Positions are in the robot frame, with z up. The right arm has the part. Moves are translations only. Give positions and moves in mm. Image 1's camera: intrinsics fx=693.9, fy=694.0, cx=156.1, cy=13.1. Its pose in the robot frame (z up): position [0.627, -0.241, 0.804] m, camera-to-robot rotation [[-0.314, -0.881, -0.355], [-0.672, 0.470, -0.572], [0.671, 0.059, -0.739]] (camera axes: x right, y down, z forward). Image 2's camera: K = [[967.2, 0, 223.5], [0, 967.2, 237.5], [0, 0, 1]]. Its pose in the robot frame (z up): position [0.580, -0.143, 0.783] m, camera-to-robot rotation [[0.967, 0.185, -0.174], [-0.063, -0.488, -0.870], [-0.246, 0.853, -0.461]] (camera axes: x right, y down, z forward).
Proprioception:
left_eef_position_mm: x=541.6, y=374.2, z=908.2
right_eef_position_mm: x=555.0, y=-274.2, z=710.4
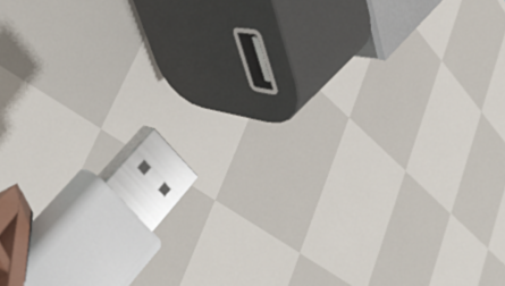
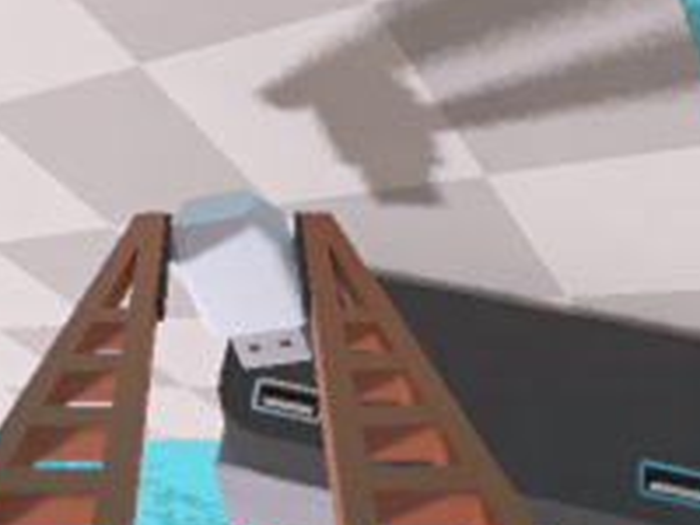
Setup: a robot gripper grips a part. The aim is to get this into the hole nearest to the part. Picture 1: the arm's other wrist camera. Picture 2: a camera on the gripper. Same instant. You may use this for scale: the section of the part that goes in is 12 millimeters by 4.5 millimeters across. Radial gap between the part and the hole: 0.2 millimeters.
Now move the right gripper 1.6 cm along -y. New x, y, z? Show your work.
Now at x=555.0, y=-274.2, z=710.4
Move by x=0.0, y=-16.0, z=0.0
x: 555.0 + 0.0 = 555.0
y: -274.2 - 16.0 = -290.2
z: 710.4 + 0.0 = 710.4
Answer: x=555.0, y=-290.2, z=710.4
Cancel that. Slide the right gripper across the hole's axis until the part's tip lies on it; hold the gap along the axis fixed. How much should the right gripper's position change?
x=1.4, y=0.0, z=-1.6
